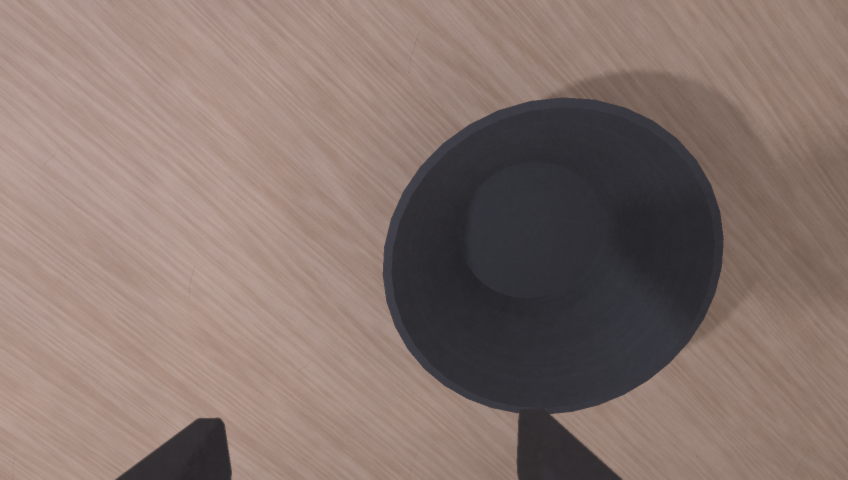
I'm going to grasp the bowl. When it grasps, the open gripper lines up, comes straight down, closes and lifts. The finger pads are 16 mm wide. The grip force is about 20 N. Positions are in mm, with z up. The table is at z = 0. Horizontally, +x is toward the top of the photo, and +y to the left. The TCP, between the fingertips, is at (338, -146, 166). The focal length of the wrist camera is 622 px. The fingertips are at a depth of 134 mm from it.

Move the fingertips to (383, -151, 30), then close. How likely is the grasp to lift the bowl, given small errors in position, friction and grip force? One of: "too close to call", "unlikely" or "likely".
unlikely
